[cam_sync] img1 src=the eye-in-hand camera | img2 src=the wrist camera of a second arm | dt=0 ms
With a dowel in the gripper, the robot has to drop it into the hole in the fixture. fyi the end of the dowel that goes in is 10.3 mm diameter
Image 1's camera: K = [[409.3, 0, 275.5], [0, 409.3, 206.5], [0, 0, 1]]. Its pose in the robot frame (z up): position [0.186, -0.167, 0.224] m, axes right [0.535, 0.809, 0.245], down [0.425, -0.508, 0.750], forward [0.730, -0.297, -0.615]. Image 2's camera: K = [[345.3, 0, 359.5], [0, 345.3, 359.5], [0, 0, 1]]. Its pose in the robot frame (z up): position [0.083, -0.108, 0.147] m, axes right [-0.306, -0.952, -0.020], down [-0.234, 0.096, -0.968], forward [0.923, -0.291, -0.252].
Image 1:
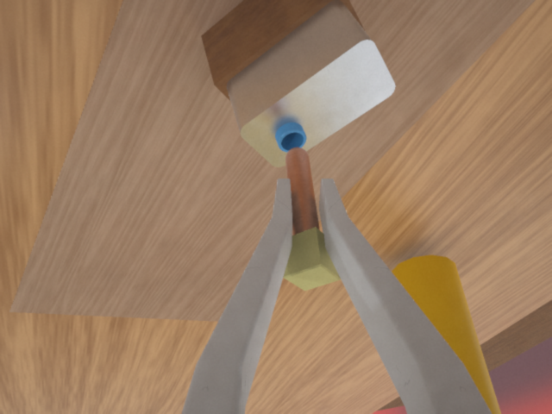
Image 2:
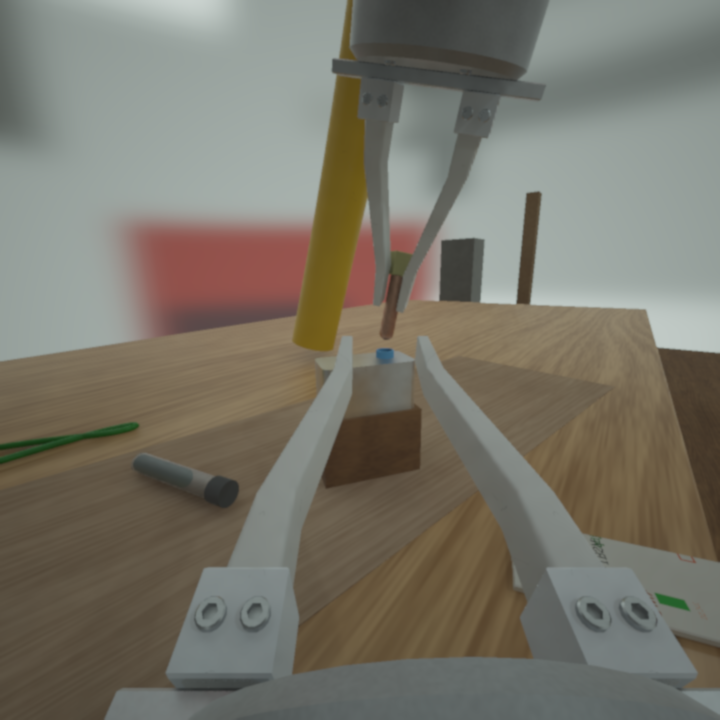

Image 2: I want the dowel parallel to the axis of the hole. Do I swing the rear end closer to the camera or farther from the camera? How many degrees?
2° closer
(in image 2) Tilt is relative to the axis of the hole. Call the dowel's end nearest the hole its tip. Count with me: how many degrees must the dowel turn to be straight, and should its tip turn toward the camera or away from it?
2 degrees, away from the camera.
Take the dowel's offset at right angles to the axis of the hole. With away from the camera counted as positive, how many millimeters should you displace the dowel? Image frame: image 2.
2 mm
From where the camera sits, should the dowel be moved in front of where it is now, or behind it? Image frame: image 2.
behind
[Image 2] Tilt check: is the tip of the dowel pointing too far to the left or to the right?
left
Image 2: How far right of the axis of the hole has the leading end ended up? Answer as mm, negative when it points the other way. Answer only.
0
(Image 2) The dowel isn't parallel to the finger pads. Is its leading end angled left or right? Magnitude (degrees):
4° right
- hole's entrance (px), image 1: (292, 141)
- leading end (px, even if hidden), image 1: (296, 150)
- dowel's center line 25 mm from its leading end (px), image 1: (301, 196)
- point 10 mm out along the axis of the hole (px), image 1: (298, 156)
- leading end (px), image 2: (385, 339)
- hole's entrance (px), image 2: (384, 349)
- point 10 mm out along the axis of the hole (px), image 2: (384, 336)
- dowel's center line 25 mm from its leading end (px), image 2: (392, 305)
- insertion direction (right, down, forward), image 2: [0.02, 0.97, 0.25]
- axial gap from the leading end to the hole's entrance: 8 mm
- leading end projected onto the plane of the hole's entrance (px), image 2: (385, 350)
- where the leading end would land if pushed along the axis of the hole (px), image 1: (291, 138)
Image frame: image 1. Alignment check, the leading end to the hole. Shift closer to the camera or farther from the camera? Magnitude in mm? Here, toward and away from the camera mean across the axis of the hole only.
2 mm farther
